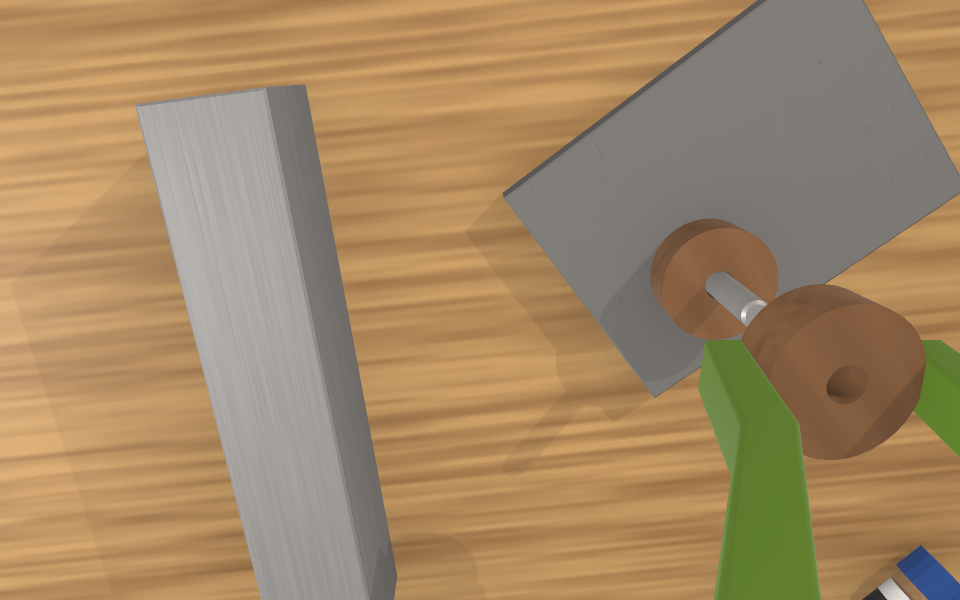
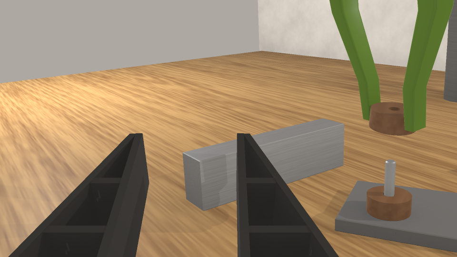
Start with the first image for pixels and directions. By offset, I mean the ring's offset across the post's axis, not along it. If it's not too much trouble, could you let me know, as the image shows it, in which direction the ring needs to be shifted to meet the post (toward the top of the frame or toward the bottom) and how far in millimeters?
Toward the top of the frame, 1 mm
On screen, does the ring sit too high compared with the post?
No
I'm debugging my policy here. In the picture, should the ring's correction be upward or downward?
Upward
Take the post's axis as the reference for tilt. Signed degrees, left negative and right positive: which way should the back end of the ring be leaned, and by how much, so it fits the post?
-5.5°
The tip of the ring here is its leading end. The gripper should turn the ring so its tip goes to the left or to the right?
So the tip goes to the right.
